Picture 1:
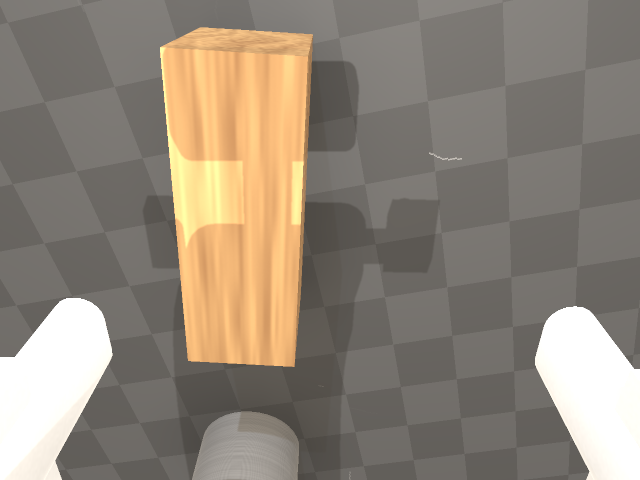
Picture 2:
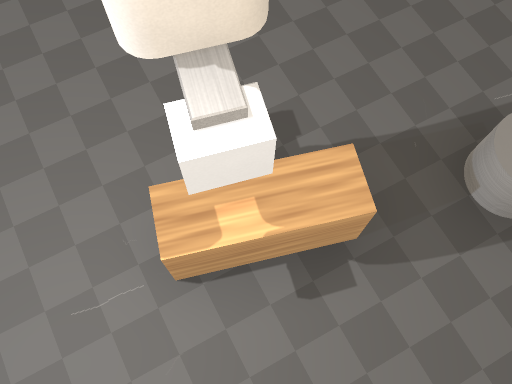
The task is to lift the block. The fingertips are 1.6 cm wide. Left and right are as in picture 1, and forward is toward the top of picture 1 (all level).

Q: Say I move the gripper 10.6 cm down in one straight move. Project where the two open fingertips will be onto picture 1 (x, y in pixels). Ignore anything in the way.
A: (220, 146) and (432, 149)

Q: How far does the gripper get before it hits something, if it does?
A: About 7.9 cm

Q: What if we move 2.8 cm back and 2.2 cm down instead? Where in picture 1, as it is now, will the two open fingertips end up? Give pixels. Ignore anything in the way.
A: (167, 363) and (480, 369)

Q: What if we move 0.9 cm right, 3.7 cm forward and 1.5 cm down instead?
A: (151, 104) and (604, 111)

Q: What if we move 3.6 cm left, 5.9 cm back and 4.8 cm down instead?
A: (92, 378) and (331, 382)

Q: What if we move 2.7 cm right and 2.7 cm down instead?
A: (274, 257) and (616, 262)

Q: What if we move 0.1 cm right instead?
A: (114, 331) and (541, 338)

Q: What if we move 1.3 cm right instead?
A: (179, 331) and (608, 339)
